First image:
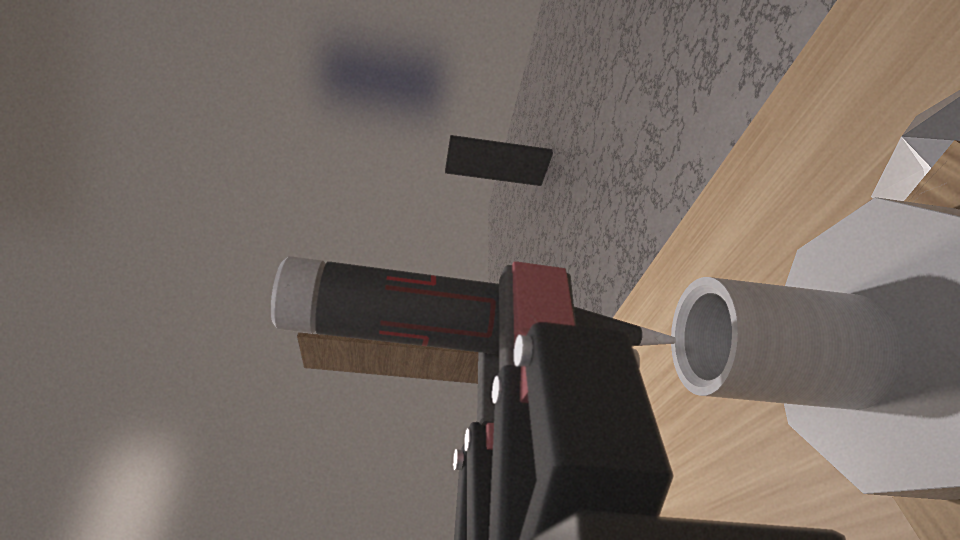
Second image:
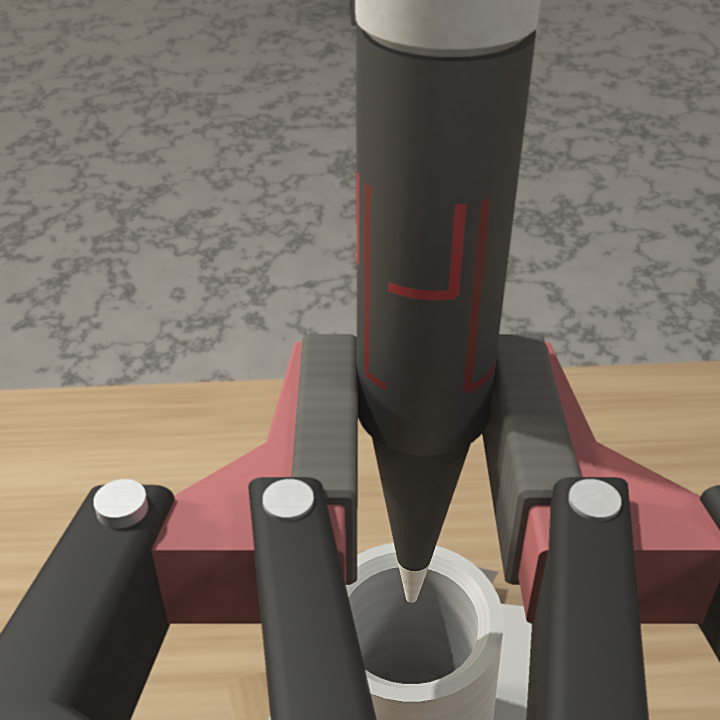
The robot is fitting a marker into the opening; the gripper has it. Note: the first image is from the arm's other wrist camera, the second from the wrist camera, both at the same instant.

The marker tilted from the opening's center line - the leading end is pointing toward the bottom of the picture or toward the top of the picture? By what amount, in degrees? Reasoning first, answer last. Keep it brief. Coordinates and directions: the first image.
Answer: Leading end at (674, 340)
50 mm back along its center line: (459, 314)
If it were straight, that would be at (458, 317)
The difference has a component of 4.0 px toward the top of the picture
At about 4.61 px/mm, that's 4.0 / 4.61 = 0.9 mm
Its tail end leans asin(0.9 / 50) = 1° that way, so its leading end points toward the bottom of the picture
So: down, 1 degree
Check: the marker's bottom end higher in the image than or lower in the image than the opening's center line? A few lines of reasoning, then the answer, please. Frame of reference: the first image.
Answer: Leading end at (674, 340), opening at (700, 335)
Gap along the axis ≈ 7.1 mm
Pushed straight in, it lands at (703, 343)
Its miss has a component of 7.7 px toward the bottom of the picture
Scale that way ≈ 4.33 px/mm
Offset = 7.7 / 4.33 = 1.8 mm
So: lower
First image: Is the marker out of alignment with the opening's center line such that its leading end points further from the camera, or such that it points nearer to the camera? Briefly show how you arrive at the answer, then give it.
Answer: If it were straight, the marker would be seen about 62° from end-on
It's seen about 60° from end-on
Its tail end leans 62 - 60 = 2° nearer to the camera, so its leading end points further from the camera
So: further
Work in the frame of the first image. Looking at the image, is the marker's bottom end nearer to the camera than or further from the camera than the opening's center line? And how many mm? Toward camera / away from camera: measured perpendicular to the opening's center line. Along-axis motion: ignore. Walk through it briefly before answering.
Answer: The first image: leading end at (674, 340), opening at (700, 335)
The second image: leading end at (411, 598), opening at (409, 615)
Let g be the gap along the axis, d the offset away from the first image's camera, and s the offset downward in the first image
s ≈ 1.8 mm
In the first image it looks 5.4 mm out along the axis: 0.86 g + 0.51 d = 5.4
In the second image it looks 0.3 mm across the axis (right is positive): -0.88 d - 0.48 s = 0.3
Solving: g = 7.1 mm, d = -1.3 mm
So: nearer, 1.3 mm
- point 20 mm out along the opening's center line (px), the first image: (618, 326)
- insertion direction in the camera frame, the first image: [0.99, 0.11, 0.10]
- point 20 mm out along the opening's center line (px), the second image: (409, 525)
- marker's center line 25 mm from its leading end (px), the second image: (419, 473)
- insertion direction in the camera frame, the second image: [0.03, 0.78, 0.62]
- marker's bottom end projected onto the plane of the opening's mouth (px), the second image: (411, 628)
